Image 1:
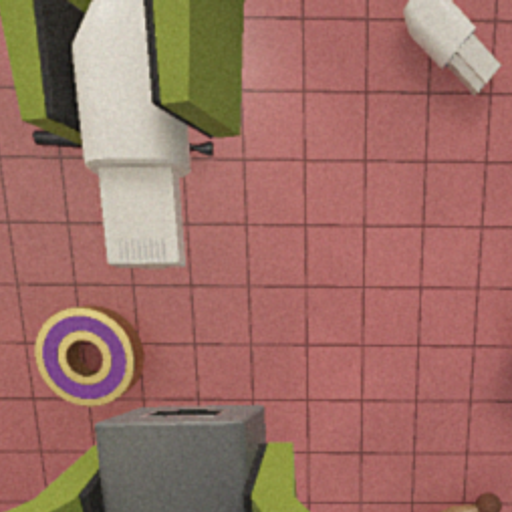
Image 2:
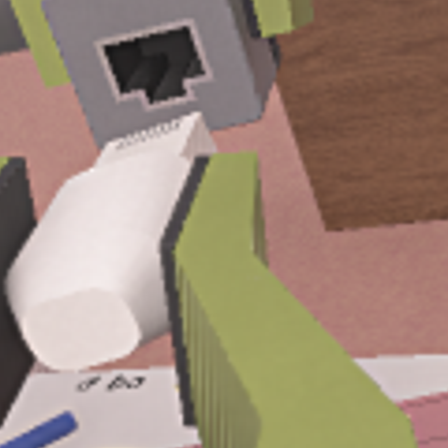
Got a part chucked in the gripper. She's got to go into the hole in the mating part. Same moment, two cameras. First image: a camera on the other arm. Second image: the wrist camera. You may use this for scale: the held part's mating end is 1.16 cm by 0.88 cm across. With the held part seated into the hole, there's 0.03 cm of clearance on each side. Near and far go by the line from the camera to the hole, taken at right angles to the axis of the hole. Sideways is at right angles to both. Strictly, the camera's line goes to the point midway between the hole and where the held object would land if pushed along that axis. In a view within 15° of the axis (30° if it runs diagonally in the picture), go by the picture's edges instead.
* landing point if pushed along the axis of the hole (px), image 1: (161, 411)
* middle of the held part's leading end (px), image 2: (165, 151)
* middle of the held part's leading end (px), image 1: (148, 266)
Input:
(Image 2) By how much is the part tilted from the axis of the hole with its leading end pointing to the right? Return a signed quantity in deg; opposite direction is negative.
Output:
0
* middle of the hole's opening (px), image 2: (154, 60)
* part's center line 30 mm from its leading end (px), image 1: (130, 70)
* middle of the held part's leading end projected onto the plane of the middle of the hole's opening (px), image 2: (202, 75)
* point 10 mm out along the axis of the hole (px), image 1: (181, 354)
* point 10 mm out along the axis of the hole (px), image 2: (137, 87)
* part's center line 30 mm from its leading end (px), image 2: (103, 281)
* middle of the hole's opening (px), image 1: (186, 413)
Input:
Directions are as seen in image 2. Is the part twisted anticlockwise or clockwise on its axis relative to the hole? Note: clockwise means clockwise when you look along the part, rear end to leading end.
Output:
anticlockwise
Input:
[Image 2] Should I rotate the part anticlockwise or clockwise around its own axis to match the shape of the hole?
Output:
clockwise
